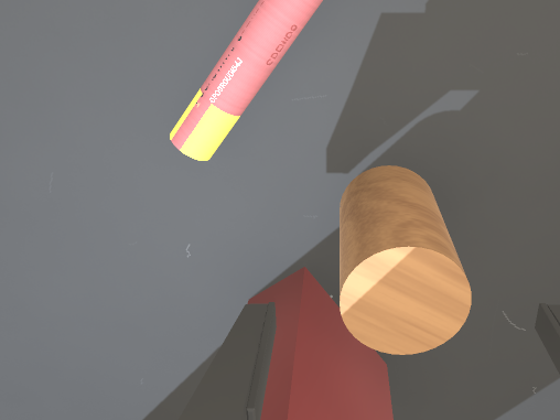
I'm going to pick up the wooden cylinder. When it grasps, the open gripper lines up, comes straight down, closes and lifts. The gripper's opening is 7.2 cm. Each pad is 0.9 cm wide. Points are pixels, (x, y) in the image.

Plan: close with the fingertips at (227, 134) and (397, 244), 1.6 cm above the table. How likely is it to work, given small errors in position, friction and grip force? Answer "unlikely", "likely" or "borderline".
unlikely
